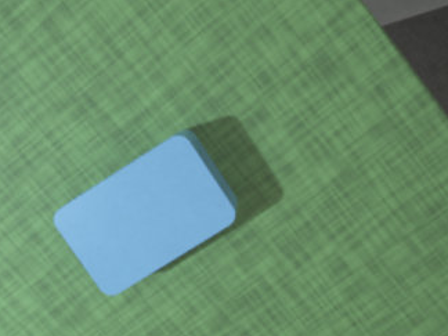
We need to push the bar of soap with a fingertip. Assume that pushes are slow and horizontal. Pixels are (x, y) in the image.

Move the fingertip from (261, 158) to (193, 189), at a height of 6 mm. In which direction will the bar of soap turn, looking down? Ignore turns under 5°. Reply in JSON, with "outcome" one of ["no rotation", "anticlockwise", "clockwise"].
{"outcome": "no rotation"}
